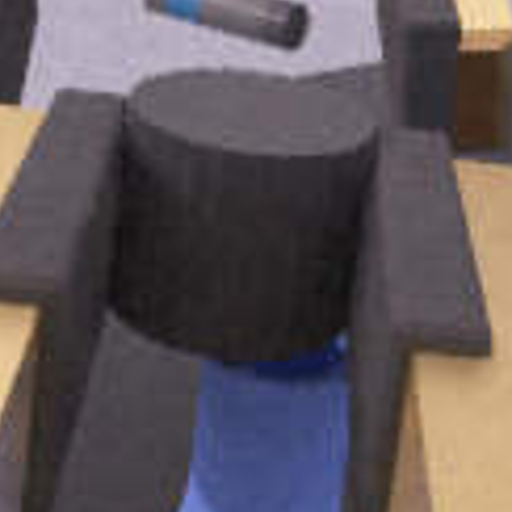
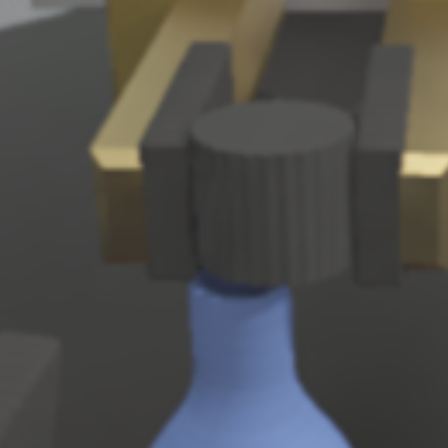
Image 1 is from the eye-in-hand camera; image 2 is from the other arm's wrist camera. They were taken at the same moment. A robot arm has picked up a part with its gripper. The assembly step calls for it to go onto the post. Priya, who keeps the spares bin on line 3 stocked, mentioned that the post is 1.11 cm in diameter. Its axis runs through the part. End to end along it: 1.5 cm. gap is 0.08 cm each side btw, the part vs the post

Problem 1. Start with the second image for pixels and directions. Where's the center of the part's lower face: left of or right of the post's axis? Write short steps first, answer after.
Leading end at (277, 253), post at (239, 276)
Gap along the axis ≈ 3.0 mm
Pushed straight on, it lands at (278, 277)
Its miss has a component of 39.5 px right
Scale that way ≈ 9.12 px/mm
Offset = 39.5 / 9.12 = 4.3 mm
Answer: right
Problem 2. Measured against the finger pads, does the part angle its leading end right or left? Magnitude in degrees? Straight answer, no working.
1 degree right
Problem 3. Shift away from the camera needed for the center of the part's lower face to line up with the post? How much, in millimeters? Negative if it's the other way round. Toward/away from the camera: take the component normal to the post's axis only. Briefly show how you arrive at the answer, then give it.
The second image: leading end at (277, 253), post at (239, 276)
The first image: leading end at (227, 303), post at (283, 349)
Let g be the gap along the axis, d the offset away from the second image's camera, and s the offset to the right in the second image
s ≈ 4.3 mm
In the second image it looks 2.4 mm out along the axis: 0.89 g + 0.46 d - 0.01 s = 2.4
In the first image it looks 2.6 mm out along the axis: 0.91 g - 0.41 d - 0.08 s = 2.6
Solving: g = 3.0 mm, d = -0.5 mm
Answer: 0.5
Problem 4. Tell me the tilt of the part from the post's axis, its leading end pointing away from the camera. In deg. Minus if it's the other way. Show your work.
Leading end at (277, 253)
10 mm back along its center line: (274, 167)
If it were straight, that would be at (274, 168)
The difference has a component of 1.2 px away from the camera
At about 3.68 px/mm, that's 1.2 / 3.68 = 0.3 mm
Its top leans asin(0.3 / 10) = 2° that way, so its leading end points towards the camera
Answer: -2
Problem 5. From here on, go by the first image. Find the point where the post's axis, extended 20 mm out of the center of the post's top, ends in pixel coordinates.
(318, 82)
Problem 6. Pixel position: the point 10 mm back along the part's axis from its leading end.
(244, 172)
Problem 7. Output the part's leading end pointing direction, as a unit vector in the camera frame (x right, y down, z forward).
[-0.14, 0.95, 0.28]
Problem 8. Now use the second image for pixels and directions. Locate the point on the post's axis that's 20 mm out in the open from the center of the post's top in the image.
(230, 106)
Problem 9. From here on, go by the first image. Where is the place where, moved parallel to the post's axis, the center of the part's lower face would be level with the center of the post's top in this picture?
(222, 342)
